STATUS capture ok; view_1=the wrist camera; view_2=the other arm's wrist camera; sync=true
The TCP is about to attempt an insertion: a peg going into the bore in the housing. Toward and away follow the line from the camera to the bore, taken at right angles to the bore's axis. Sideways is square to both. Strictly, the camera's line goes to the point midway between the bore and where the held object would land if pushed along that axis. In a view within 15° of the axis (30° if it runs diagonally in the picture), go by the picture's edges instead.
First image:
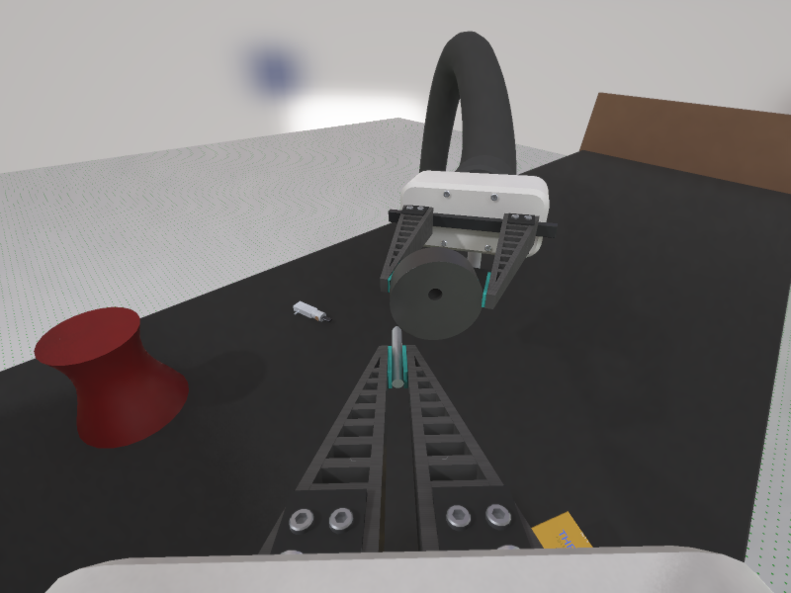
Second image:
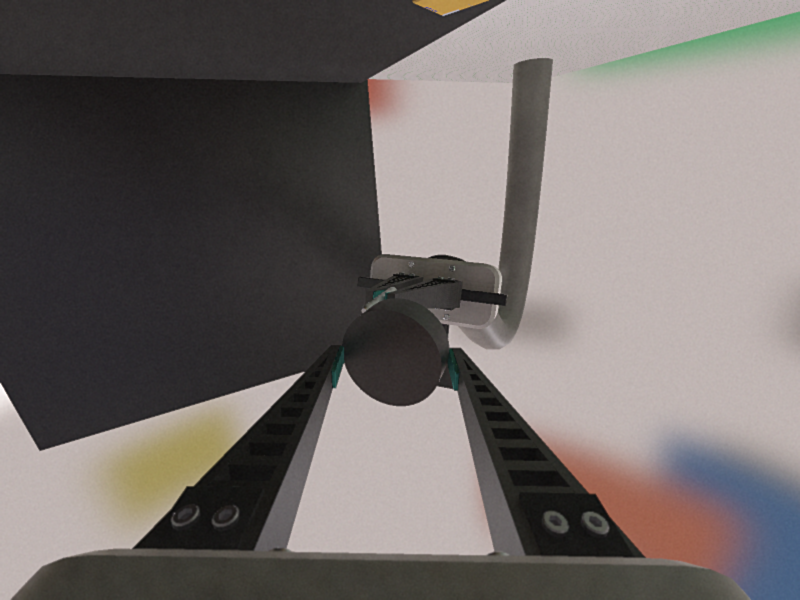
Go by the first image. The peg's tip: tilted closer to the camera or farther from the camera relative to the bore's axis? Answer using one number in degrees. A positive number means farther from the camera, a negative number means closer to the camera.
2

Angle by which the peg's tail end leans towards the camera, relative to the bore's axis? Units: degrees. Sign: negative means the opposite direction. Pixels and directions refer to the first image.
2

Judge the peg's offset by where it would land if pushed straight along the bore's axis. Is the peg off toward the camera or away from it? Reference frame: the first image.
away

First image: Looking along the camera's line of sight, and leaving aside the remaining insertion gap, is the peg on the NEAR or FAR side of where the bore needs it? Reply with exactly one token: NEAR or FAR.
FAR
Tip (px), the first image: (396, 328)
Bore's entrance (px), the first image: (435, 294)
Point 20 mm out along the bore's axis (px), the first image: (440, 318)
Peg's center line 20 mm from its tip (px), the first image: (397, 353)
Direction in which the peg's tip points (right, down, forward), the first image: [-0.01, -0.50, 0.87]
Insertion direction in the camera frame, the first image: [-0.01, -0.53, 0.85]
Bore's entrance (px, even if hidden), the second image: (399, 354)
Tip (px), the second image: (363, 311)
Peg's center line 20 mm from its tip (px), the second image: (379, 299)
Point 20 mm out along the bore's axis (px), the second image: (412, 337)
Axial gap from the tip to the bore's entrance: 1 mm
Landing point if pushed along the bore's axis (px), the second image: (363, 311)
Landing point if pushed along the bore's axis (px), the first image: (396, 326)
